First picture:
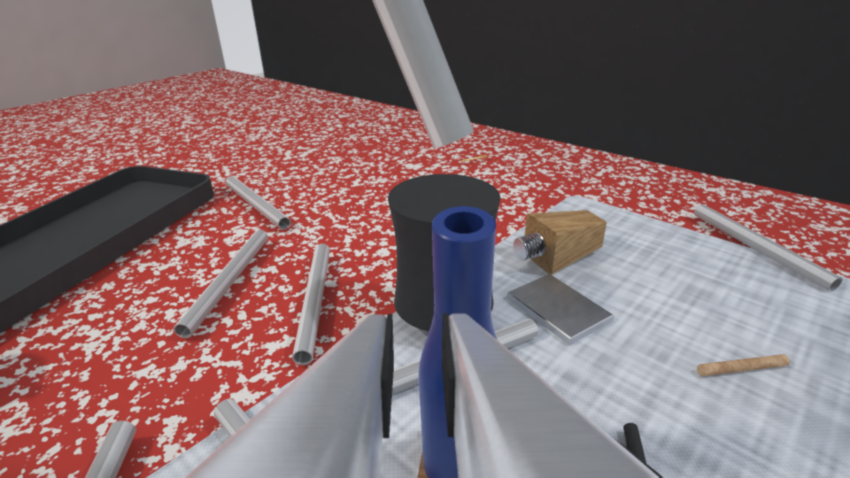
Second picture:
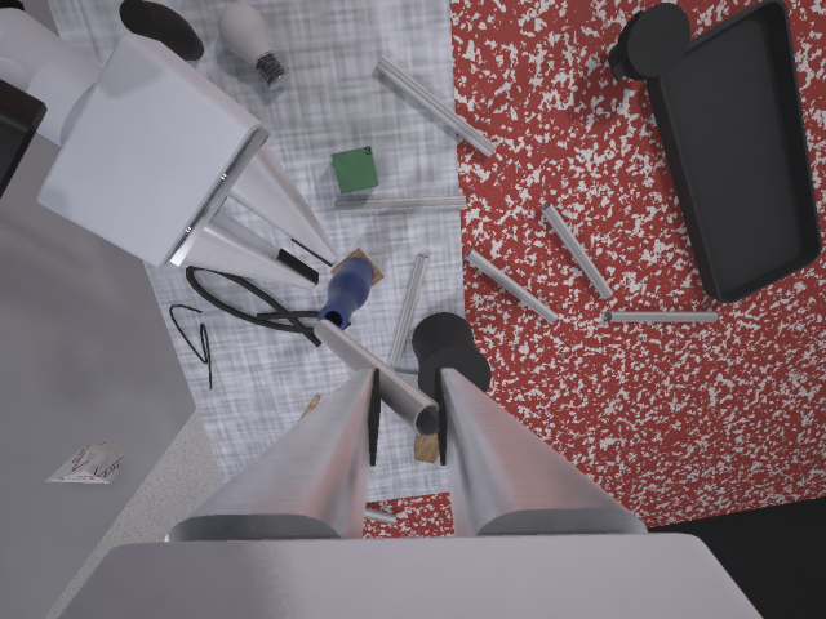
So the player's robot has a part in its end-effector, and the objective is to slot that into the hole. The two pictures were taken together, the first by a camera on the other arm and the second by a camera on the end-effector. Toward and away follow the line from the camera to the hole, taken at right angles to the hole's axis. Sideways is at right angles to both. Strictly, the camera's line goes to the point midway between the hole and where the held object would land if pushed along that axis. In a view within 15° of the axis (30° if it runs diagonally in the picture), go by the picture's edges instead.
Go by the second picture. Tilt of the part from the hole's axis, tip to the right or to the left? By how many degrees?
Left, 21 deg

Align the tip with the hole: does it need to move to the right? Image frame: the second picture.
Yes

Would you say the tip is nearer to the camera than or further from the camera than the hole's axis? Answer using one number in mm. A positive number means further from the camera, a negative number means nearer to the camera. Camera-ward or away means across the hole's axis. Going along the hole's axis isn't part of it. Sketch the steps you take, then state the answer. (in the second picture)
The second picture: tip at (323, 329), hole at (333, 319)
The first picture: tip at (453, 139), hole at (463, 222)
Let g be the gap along the axis, d the offset away from the second picture's camera, and s the offset to the right in the second picture
s ≈ -2.1 mm
In the second picture it looks 6.4 mm out along the axis: 0.38 g + 0.93 d + 0.01 s = 6.4
In the first picture it looks 20.0 mm out along the axis: 0.83 g + 0.16 d + 0.53 s = 20.0
Solving: g = 26.2 mm, d = -3.8 mm
So: -3.8

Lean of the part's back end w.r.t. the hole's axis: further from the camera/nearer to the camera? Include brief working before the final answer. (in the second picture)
Tip at (323, 329)
50 mm back along its center line: (358, 359)
If it were straight, that would be at (299, 374)
The difference has a component of 32.7 px nearer to the camera
At about 2.24 px/mm, that's 32.7 / 2.24 = 14.6 mm
Its back end leans asin(14.6 / 50) = 17° that way, so its tip points further from the camera
So: Nearer
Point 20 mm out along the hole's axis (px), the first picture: (465, 156)
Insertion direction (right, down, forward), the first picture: [0.03, 0.82, 0.58]
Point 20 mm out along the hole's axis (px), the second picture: (326, 332)
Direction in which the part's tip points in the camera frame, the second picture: [-0.48, -0.20, 0.85]
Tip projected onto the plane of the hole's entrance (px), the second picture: (332, 313)
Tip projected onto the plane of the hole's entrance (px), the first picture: (453, 228)
